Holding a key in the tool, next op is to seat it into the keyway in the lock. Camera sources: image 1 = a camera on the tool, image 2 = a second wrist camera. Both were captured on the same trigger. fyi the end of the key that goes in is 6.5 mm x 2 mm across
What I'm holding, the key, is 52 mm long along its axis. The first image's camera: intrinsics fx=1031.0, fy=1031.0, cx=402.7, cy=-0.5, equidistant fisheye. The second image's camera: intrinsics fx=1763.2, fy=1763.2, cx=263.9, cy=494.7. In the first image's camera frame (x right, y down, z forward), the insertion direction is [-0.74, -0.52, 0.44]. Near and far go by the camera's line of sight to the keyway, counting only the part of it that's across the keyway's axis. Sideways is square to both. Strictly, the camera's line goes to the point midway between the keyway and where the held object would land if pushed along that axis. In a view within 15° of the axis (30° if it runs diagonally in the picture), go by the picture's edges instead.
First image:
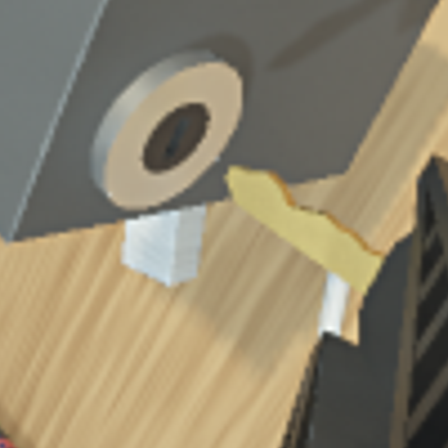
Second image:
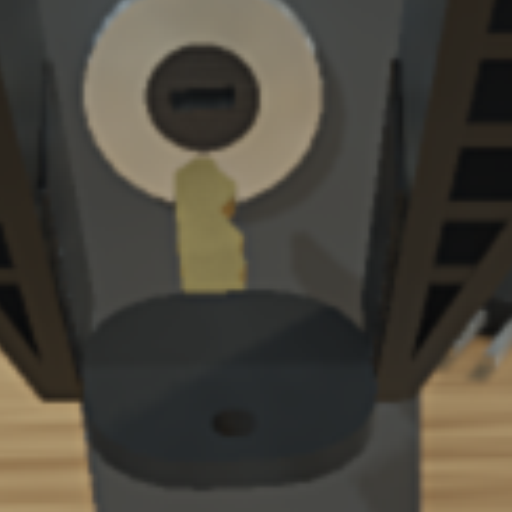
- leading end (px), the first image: (232, 171)
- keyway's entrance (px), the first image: (176, 138)
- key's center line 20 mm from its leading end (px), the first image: (341, 249)
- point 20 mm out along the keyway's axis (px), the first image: (271, 224)
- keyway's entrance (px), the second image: (202, 98)
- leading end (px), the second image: (203, 166)
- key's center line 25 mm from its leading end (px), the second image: (218, 296)
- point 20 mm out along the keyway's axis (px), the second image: (199, 181)
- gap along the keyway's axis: 8.4 mm
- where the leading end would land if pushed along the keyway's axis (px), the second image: (204, 132)
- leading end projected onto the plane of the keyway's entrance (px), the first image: (194, 136)
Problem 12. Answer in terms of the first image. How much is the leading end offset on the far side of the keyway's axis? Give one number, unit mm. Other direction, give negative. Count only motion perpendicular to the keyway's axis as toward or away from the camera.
3.4
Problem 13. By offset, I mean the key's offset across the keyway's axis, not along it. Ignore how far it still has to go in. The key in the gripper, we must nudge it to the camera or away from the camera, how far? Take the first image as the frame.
To the camera, 3.4 mm.
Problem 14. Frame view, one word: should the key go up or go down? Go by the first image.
down
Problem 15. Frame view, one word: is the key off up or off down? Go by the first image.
up
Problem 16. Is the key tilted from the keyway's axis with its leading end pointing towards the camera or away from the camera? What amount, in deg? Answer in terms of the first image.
towards, 1 degree
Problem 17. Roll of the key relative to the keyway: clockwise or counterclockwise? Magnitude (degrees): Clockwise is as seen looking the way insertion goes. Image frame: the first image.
clockwise, 3 degrees
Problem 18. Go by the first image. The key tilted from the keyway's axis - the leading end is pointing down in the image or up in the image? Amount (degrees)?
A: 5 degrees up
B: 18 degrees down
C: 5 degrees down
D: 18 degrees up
C
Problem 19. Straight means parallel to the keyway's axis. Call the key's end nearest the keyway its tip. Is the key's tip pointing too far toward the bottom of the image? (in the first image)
Yes
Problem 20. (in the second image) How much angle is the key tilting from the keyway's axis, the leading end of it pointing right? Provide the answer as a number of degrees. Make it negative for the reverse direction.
-4
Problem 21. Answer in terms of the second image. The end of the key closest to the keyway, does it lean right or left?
It leans left.
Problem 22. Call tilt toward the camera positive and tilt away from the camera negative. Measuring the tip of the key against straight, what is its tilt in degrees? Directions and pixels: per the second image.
+3°
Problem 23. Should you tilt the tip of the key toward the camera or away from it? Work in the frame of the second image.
away
